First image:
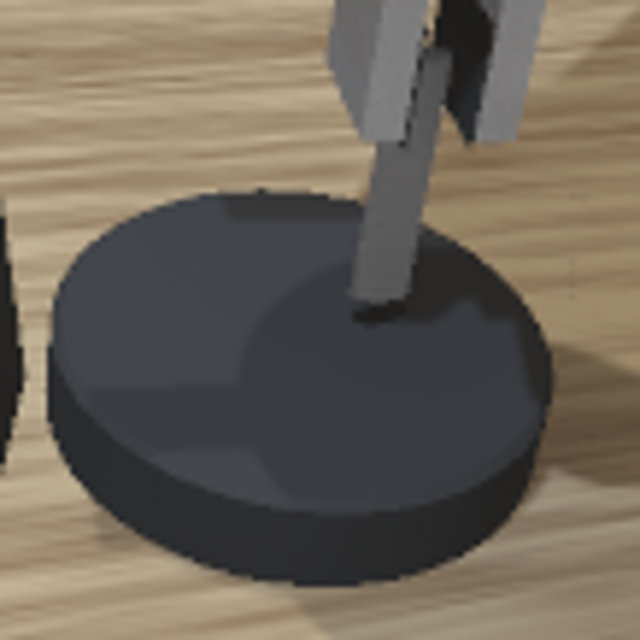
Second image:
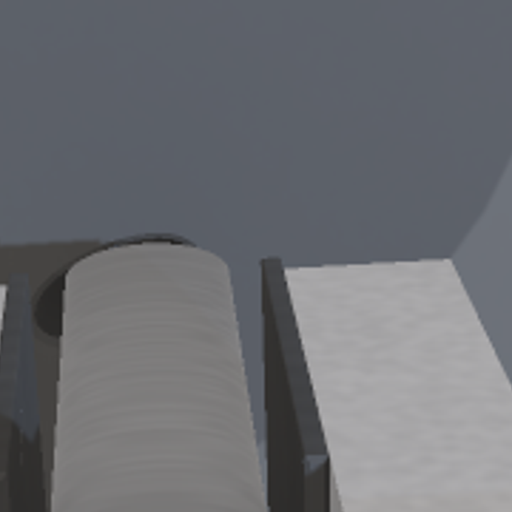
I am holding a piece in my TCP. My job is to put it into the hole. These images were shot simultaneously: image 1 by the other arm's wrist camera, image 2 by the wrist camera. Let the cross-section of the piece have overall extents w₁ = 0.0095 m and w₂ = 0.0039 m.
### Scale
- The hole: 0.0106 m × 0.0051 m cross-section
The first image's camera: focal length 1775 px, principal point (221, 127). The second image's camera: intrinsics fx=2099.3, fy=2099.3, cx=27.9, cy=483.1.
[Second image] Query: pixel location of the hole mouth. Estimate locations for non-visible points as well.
(114, 291)
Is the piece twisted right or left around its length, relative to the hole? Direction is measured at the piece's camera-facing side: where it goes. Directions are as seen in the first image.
Left
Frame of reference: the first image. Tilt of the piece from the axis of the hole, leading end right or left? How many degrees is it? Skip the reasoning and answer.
0°
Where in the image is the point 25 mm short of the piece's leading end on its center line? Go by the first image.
(402, 165)
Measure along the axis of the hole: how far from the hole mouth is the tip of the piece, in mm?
5.9 mm
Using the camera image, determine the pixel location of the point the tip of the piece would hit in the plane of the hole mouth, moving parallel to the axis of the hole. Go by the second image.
(145, 245)
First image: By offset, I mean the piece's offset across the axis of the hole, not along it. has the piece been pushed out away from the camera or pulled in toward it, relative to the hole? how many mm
pulled in toward the camera, 3.4 mm
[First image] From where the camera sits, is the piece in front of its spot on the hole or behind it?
in front
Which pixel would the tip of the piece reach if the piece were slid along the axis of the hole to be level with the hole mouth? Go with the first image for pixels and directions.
(372, 322)
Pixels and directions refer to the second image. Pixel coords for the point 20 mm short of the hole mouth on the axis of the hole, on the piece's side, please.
(114, 416)
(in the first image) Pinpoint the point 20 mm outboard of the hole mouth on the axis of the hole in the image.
(399, 212)
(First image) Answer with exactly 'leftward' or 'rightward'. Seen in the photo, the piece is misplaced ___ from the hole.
leftward
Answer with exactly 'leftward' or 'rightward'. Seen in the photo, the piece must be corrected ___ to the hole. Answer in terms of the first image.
rightward
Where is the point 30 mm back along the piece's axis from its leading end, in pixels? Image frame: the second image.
(156, 490)
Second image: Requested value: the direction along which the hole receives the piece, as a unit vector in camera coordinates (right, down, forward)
[0.04, -0.41, 0.91]
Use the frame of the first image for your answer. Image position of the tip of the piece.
(378, 293)
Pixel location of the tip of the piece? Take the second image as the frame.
(146, 276)
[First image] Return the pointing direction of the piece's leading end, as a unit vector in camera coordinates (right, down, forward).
[-0.10, 0.85, 0.52]
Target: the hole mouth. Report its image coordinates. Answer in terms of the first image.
(380, 311)
